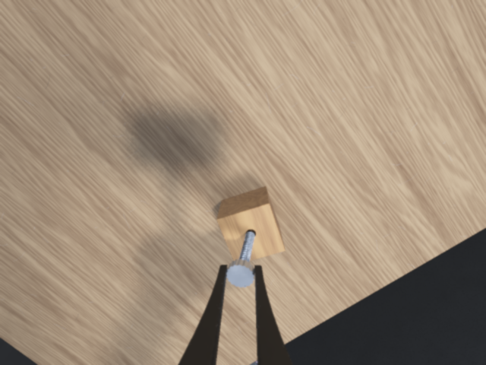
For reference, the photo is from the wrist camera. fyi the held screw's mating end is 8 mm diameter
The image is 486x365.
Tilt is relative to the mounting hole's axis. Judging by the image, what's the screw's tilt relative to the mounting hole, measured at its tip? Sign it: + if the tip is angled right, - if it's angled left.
8°
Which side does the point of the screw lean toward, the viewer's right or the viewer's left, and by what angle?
The viewer's right, 8°
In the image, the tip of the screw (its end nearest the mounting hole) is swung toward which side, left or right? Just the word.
right
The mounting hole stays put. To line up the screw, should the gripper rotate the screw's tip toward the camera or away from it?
Rotate the tip 4° away from the camera.
